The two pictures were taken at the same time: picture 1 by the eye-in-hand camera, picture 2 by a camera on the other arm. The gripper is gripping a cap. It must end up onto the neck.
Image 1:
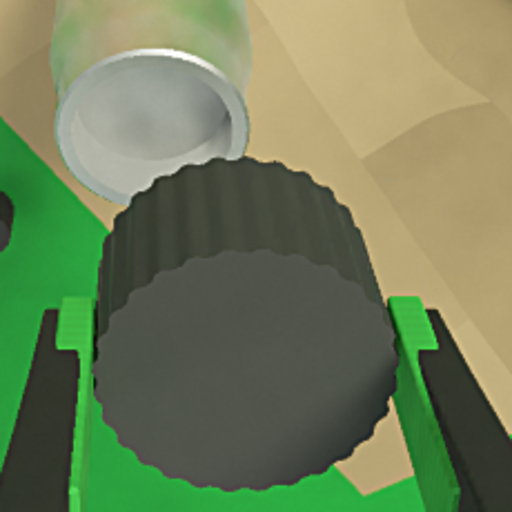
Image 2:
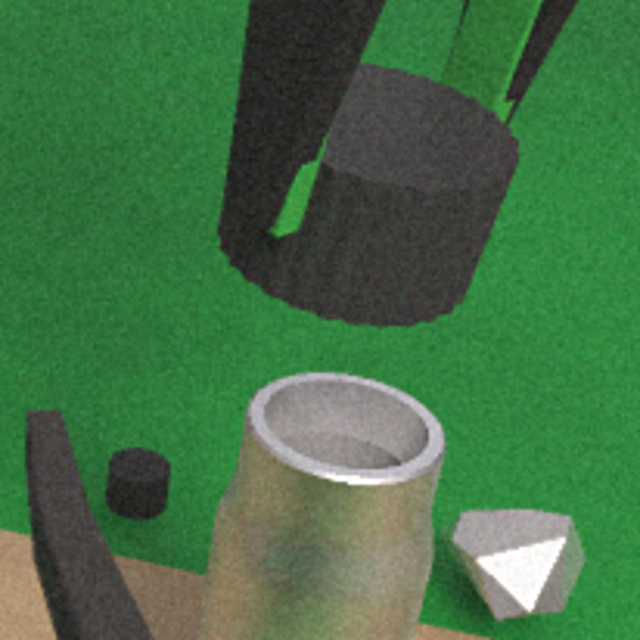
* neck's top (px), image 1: (152, 134)
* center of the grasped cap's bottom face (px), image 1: (232, 273)
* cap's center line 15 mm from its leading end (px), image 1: (239, 330)
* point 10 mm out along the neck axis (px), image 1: (152, 165)
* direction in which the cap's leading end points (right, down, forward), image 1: [0.00, -0.43, 0.90]
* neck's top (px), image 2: (345, 422)
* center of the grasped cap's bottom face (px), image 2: (341, 253)
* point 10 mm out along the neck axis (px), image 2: (354, 379)
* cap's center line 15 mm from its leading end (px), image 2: (365, 178)
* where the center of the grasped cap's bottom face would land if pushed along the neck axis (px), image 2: (305, 446)
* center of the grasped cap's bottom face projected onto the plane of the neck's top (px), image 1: (218, 130)

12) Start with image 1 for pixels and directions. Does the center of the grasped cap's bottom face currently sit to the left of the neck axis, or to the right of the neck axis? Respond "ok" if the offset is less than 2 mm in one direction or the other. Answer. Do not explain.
right

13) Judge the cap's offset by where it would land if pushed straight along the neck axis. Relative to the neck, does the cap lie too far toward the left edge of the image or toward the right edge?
It lies too far toward the right edge.

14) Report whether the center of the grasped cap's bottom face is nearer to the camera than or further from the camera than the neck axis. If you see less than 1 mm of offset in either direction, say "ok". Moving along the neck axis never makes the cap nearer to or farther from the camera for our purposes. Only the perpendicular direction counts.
ok

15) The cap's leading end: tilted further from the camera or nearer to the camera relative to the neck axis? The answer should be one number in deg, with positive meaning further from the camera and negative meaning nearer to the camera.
+8

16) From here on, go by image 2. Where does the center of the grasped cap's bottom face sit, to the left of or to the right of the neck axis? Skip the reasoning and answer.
left

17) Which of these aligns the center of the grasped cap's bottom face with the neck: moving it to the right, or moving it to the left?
right
